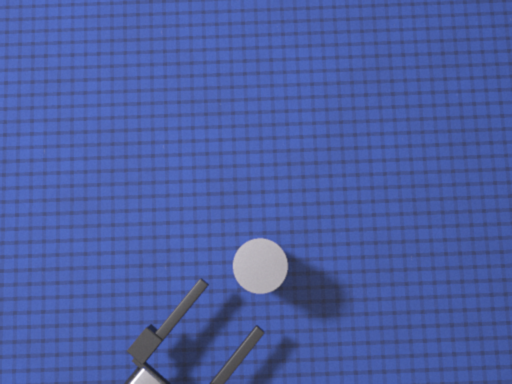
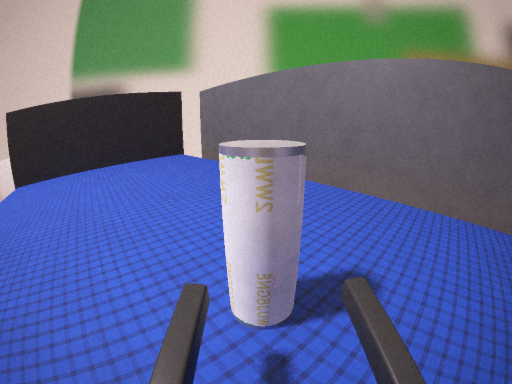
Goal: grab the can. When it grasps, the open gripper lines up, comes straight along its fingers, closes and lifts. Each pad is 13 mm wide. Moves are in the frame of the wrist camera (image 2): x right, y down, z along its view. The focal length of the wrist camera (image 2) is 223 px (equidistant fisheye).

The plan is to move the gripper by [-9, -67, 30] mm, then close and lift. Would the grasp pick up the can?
Yes
